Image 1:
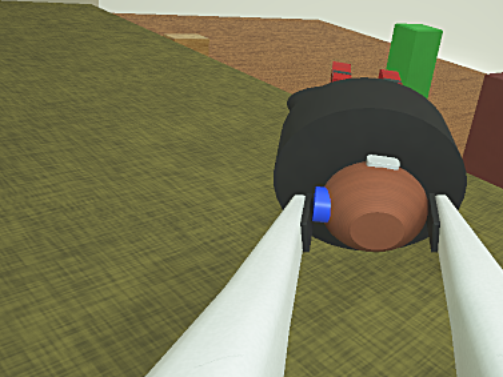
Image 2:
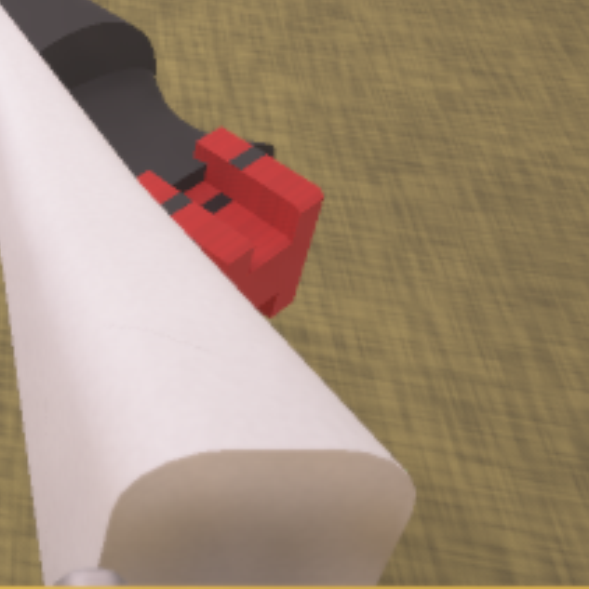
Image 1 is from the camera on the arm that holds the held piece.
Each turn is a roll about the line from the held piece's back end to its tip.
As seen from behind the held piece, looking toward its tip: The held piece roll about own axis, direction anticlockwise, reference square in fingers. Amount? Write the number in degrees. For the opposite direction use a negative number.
-11
